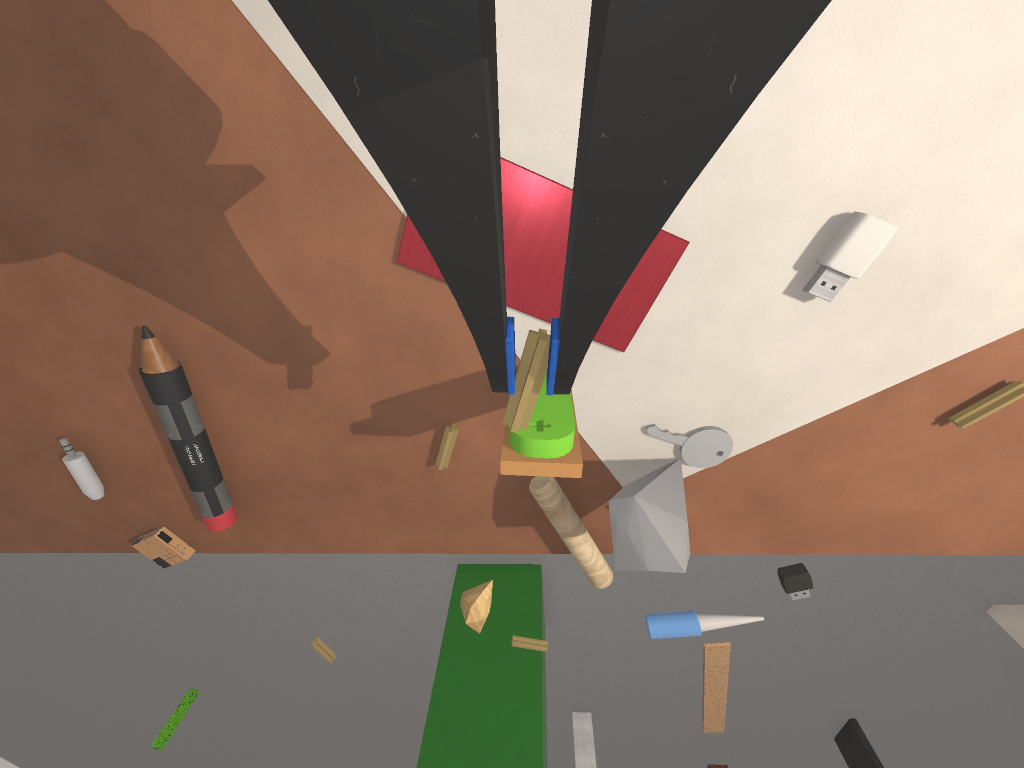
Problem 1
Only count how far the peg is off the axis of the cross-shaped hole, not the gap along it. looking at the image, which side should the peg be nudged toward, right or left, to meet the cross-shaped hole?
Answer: right
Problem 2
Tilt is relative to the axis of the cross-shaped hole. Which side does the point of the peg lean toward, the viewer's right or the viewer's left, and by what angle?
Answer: The viewer's left, 14.0°
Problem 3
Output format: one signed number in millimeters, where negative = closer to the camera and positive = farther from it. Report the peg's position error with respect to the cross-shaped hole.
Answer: -29.9
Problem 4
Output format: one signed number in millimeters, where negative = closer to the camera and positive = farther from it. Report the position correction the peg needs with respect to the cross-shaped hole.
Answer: 29.9
